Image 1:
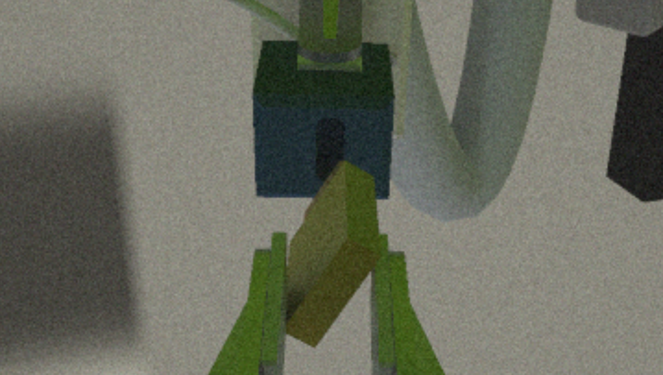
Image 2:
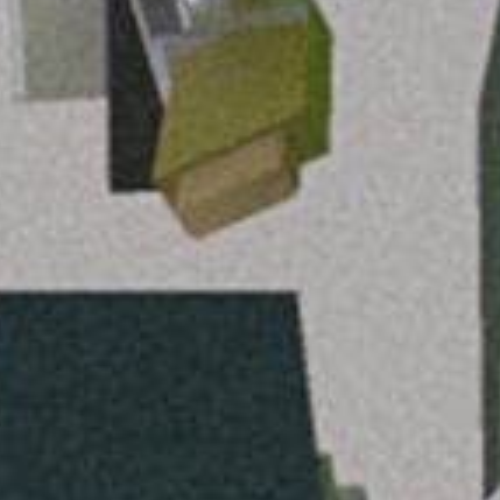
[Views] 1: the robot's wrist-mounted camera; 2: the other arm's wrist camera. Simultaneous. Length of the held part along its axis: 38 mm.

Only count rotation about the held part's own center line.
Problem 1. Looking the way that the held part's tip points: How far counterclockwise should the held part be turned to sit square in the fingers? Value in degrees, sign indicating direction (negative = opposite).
31
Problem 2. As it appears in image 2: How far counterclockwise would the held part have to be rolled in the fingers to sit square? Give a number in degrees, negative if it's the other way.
-31
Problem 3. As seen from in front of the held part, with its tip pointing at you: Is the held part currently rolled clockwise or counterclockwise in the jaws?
counterclockwise
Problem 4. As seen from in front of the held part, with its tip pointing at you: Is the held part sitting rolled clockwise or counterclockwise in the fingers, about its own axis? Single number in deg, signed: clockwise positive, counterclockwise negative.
-31
